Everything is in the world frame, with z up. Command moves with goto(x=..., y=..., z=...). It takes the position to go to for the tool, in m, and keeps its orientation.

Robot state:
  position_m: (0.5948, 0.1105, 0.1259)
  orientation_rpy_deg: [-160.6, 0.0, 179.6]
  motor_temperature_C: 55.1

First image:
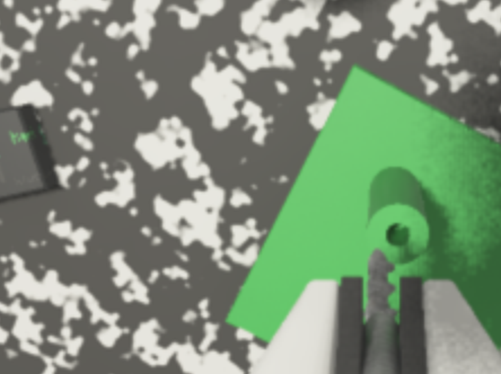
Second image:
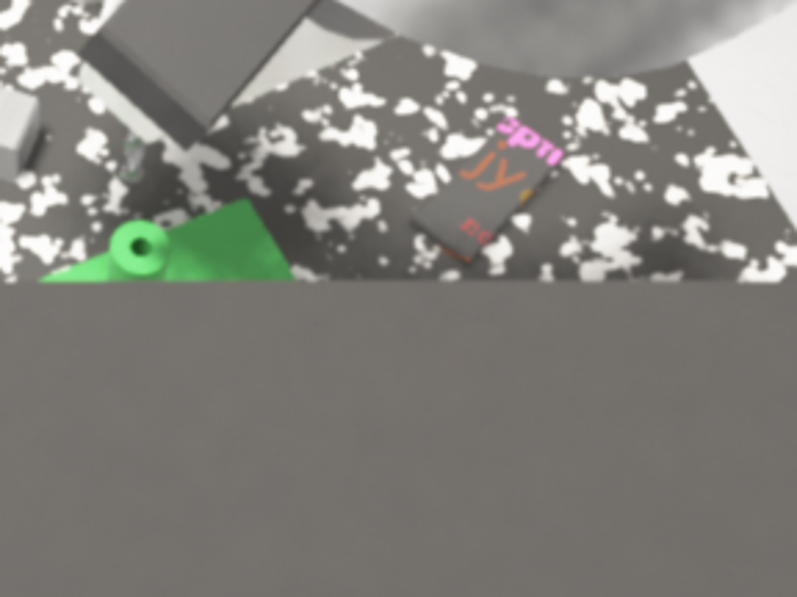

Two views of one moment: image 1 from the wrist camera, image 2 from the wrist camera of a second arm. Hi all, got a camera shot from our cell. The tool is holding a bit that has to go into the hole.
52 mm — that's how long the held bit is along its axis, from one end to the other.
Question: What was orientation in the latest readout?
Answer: [-160.6, 0.0, 179.6]
